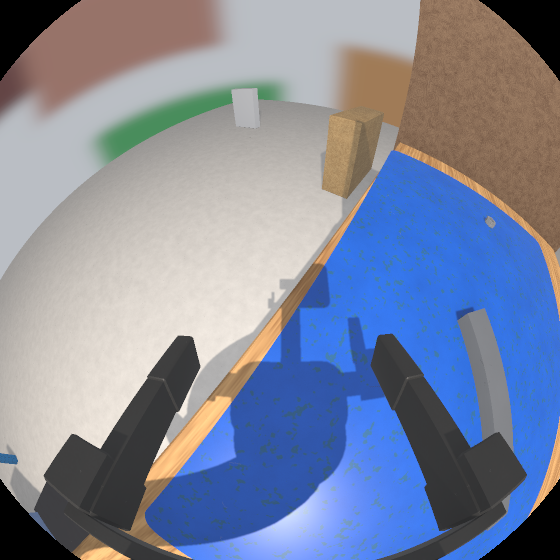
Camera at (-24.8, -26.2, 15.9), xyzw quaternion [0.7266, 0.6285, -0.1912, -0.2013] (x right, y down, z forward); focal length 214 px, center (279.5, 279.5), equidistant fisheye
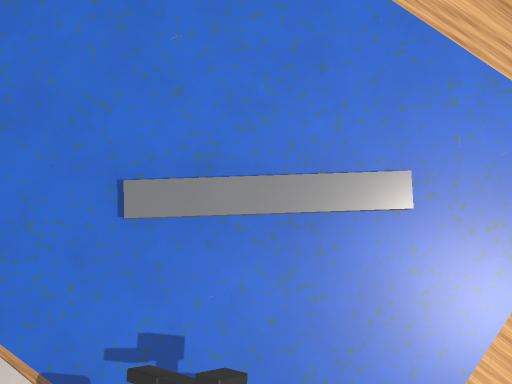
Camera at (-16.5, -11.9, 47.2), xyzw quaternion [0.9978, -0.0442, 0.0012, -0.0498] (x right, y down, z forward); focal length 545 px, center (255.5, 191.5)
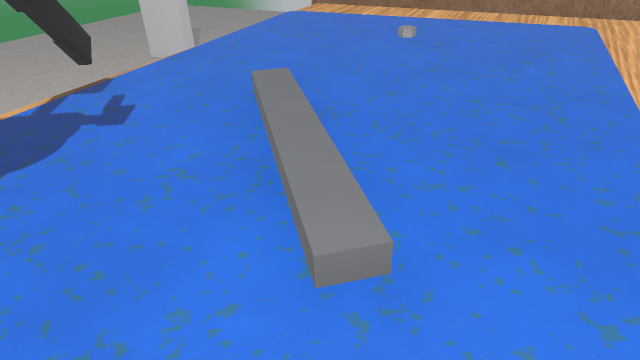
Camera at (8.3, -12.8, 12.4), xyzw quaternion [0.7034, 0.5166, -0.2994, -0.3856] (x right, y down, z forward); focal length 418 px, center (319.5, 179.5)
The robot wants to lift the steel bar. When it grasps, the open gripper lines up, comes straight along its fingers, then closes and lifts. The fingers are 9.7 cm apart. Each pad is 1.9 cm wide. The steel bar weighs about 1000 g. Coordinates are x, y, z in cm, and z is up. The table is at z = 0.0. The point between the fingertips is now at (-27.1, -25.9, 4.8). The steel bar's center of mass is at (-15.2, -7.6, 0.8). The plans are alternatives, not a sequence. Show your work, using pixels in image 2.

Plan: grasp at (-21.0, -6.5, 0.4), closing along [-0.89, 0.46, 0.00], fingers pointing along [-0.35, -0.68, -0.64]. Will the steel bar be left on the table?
Open fingertips: (148, 167) and (252, 209)
Their height above the table: 0.4 cm
Way in: a finger hits the steel bar at (275, 176).
Answer: Yes

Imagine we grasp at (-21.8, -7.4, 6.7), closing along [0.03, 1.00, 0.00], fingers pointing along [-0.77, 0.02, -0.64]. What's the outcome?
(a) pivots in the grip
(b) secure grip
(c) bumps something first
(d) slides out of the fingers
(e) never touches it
Open fingertips: (179, 129) and (185, 258)
Their height above the table: 6.7 cm
Way in: clear.
Between the pads: nothing. They close 5.5 cm to the side of it.
Answer: e

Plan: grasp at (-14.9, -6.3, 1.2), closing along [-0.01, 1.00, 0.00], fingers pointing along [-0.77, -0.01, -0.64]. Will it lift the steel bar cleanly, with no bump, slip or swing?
Open fingertips: (263, 123) and (275, 236)
Their height above the table: 1.2 cm
Way in: clear.
The fingers overlap it by 2.0 cm from their tips.
Width at the pads: 3.2 cm
Once gripped, the pads press on it head-on.
Weight: about 1000 g
Center of mass: (267, 195)
The pads can hold that.
Answer: Yes.
